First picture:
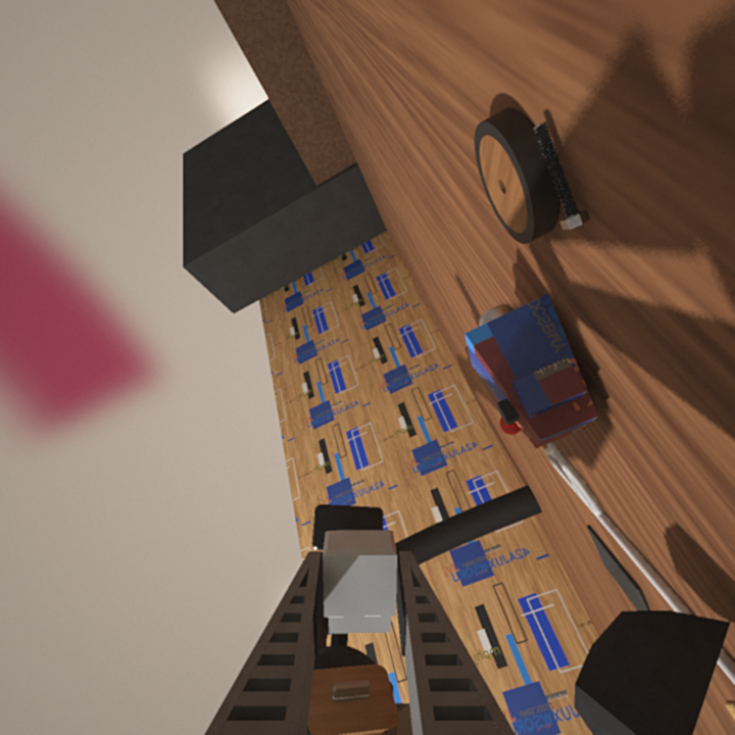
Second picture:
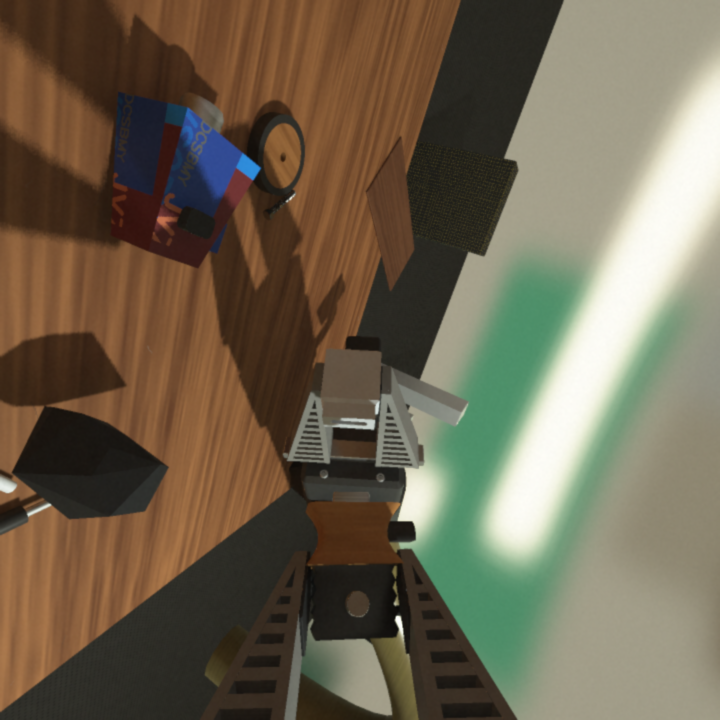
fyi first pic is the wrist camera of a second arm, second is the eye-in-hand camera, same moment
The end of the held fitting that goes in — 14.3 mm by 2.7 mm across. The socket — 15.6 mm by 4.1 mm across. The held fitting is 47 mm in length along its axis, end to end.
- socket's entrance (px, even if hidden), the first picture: (359, 620)
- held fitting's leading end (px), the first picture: (351, 684)
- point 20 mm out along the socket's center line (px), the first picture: (359, 665)
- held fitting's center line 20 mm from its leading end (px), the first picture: (347, 726)
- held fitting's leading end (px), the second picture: (351, 492)
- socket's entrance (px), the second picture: (348, 423)
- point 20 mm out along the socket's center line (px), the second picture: (344, 469)
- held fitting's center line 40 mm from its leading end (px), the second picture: (353, 614)
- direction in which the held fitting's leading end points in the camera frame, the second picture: [-0.02, -0.86, 0.50]
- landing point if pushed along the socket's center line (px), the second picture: (355, 423)
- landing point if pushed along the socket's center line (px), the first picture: (351, 620)
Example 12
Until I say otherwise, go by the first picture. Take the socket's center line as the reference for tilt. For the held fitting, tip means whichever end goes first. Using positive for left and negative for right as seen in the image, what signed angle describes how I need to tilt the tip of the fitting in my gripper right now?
5.1°
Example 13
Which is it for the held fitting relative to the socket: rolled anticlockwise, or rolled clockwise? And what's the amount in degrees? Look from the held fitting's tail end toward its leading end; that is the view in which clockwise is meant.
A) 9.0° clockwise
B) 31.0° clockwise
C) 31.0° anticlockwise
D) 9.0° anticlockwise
A
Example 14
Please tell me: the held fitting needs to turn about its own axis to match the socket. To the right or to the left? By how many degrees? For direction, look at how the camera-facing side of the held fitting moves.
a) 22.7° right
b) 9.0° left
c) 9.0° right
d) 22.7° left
b
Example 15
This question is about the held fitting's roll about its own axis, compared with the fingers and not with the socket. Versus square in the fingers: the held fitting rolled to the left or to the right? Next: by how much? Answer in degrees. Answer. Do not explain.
right, 9.0°
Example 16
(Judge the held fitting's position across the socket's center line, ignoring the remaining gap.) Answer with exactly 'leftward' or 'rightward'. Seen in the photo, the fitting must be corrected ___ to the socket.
rightward
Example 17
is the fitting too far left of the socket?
yes
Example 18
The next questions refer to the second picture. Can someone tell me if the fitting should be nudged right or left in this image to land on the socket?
It should be nudged left.
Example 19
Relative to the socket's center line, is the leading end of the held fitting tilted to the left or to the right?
left
